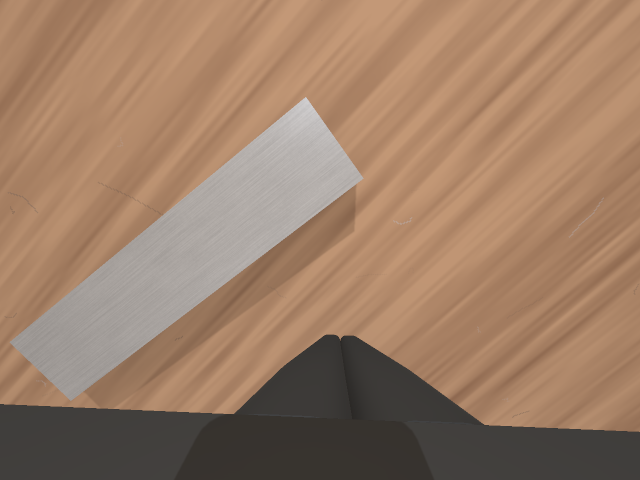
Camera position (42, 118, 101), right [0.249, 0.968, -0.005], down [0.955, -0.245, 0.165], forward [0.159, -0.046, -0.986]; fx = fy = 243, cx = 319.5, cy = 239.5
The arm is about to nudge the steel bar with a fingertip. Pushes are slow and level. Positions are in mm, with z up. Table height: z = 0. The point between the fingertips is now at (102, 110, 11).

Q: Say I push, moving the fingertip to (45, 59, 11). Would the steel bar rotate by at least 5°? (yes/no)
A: yes

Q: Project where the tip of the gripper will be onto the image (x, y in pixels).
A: (170, 246)
